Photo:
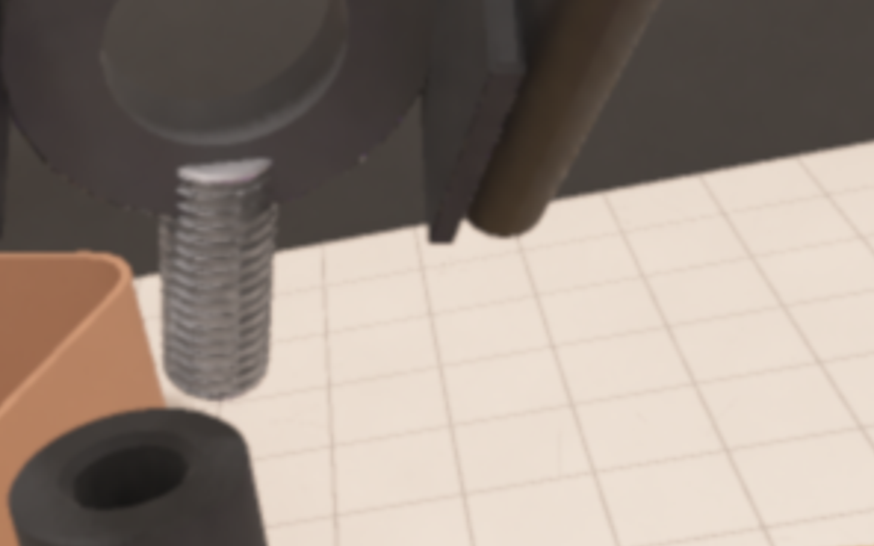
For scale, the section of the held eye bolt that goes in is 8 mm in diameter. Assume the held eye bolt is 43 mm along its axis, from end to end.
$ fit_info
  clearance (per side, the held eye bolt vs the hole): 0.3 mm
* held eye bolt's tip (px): (215, 363)
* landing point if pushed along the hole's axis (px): (228, 424)
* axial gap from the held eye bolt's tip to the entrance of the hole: 5.1 mm
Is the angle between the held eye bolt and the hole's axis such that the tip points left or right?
left
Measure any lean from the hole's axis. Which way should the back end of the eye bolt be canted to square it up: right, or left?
It should be canted left.
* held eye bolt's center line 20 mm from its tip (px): (218, 144)
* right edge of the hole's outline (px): (185, 455)
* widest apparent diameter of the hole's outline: 120 px
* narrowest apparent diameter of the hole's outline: 61 px
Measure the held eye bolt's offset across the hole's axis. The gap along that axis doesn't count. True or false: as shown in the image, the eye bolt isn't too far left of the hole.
True
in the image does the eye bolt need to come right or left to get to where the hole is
left
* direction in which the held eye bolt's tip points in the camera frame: [-0.02, 0.78, 0.63]
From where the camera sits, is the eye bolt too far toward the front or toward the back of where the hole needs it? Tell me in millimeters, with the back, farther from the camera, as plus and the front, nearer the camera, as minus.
+2.8 mm
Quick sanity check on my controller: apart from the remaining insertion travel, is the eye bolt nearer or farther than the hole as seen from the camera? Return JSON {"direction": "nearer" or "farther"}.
{"direction": "farther"}
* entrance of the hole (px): (127, 468)
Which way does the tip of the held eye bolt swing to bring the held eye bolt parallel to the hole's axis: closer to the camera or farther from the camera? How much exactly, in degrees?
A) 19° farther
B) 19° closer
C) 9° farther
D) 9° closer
B
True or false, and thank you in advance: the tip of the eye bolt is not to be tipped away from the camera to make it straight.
True
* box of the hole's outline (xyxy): [68, 436, 186, 503]
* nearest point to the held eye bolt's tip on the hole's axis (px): (113, 406)
